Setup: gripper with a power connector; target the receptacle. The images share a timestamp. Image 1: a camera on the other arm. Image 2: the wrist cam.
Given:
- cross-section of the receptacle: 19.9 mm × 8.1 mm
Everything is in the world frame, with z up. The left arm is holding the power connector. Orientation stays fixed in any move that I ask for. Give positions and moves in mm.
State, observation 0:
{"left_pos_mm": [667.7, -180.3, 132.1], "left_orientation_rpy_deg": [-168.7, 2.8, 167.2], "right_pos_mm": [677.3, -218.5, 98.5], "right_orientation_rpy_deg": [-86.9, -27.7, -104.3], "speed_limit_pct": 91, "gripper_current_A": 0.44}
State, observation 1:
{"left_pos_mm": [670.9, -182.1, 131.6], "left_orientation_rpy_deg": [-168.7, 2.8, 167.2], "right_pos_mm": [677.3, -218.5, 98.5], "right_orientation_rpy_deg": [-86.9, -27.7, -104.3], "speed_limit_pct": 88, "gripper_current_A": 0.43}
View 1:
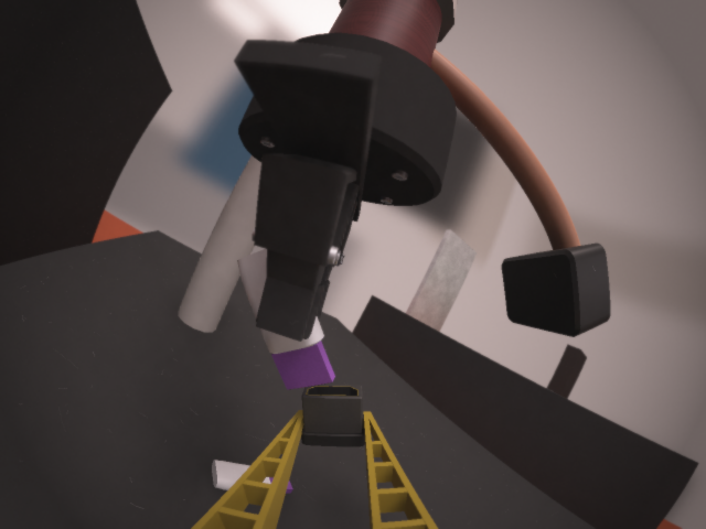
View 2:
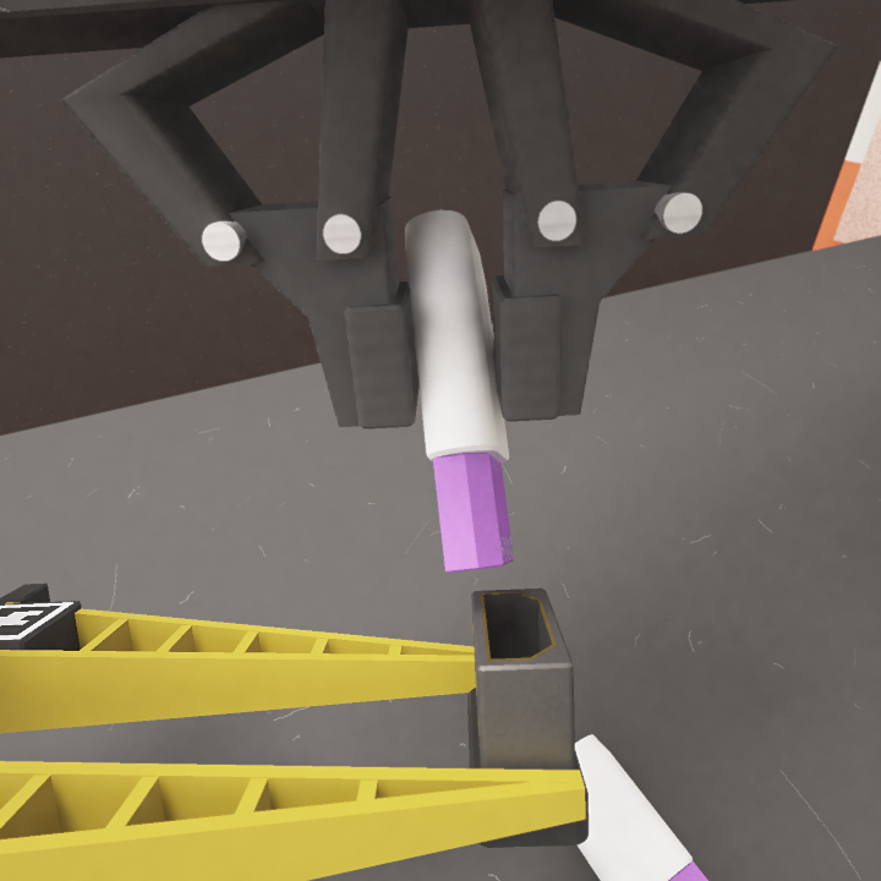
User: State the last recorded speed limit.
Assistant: 88%
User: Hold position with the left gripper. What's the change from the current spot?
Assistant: [0.0, 0.0, 0.0]
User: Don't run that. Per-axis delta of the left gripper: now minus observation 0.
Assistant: [3.2, -1.8, -0.5]
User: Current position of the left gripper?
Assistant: [670.9, -182.1, 131.6]
